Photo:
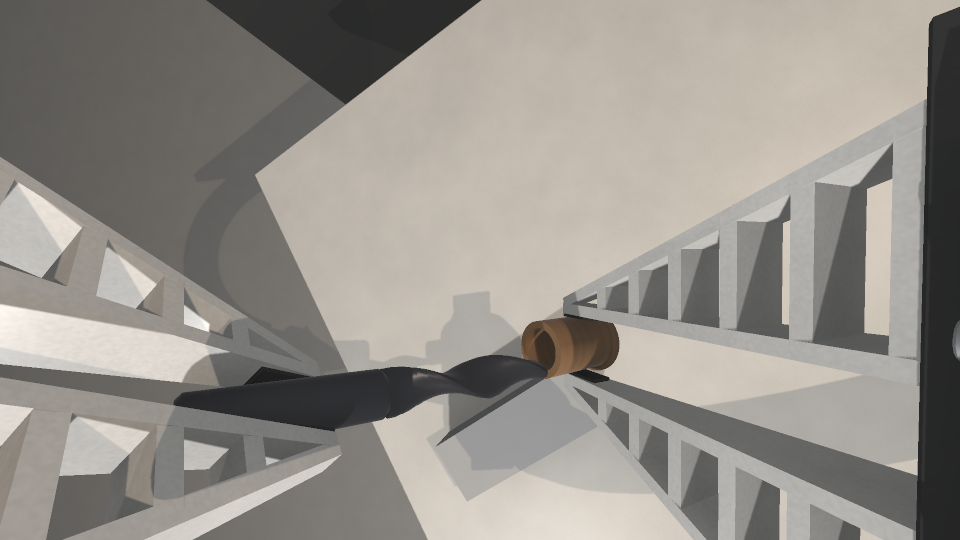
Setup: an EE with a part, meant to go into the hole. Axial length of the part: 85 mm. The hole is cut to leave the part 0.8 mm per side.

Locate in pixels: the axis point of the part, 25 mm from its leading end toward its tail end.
(463, 380)
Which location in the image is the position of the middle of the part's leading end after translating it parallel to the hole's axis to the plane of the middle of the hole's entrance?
(539, 368)
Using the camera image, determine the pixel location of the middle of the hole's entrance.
(539, 349)
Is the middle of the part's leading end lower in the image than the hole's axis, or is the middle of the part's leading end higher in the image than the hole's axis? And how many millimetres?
5.2 mm lower
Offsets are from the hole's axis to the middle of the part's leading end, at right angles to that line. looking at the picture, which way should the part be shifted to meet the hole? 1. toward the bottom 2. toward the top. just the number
2
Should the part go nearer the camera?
Yes
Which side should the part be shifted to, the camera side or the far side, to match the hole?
The camera side, 1.9 mm.
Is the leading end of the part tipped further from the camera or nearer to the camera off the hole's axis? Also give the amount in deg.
1° further
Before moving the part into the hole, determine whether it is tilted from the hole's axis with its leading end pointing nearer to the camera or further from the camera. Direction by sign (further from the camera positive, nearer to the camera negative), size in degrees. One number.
1
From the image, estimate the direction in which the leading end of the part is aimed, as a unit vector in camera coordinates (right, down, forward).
[0.82, 0.01, 0.57]
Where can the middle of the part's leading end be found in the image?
(534, 369)
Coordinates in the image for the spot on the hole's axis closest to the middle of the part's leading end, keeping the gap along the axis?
(534, 350)
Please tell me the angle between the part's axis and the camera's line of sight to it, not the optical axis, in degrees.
48
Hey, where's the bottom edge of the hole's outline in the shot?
(545, 371)
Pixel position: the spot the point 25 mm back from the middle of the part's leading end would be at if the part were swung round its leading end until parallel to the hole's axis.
(462, 385)
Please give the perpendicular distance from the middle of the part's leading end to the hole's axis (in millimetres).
5.5
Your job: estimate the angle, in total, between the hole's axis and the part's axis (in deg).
3
